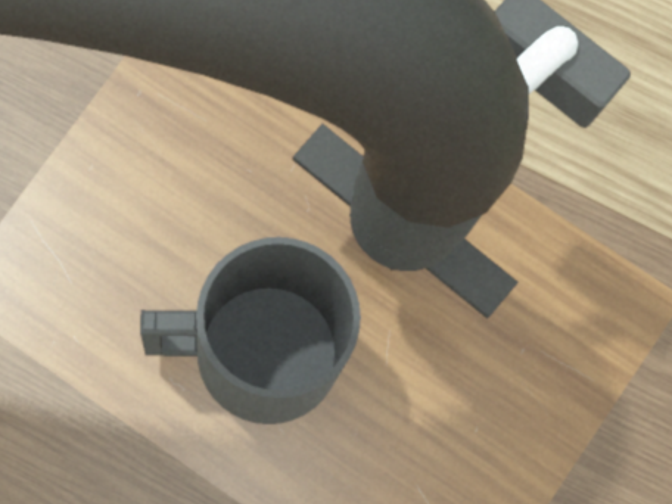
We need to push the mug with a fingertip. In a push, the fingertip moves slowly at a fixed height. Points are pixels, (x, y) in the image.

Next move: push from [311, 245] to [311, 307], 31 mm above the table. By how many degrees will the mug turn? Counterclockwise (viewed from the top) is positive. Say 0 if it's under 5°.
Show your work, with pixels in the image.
In the image, it goes mostly down.
The center of mass is at [260, 339].
The push's line passes right of the center of mass.
Pushing down, right of the center of mass, turns it clockwise.
Answer: -17
